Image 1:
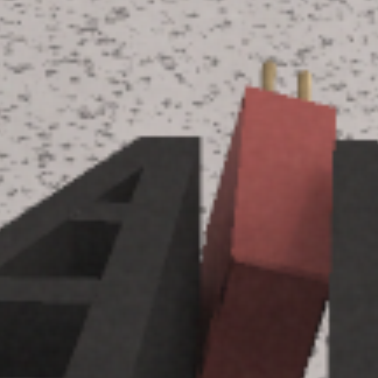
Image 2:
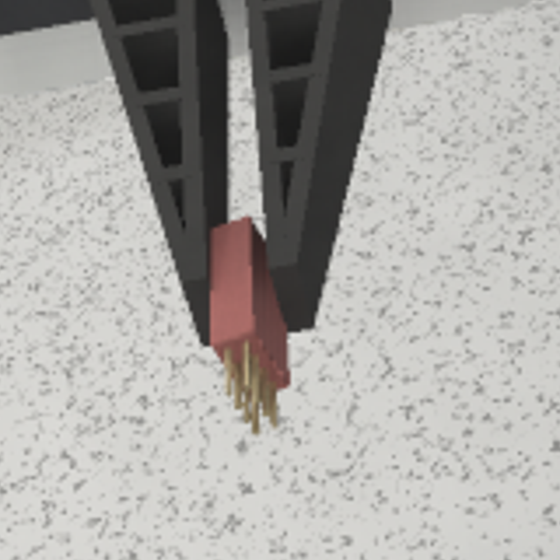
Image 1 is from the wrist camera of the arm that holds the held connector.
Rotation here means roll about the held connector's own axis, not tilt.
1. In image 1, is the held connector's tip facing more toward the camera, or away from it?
Away
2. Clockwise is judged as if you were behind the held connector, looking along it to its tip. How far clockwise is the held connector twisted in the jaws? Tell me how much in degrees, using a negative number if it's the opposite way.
14
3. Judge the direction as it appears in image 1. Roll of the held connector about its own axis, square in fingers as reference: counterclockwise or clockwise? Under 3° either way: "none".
Clockwise
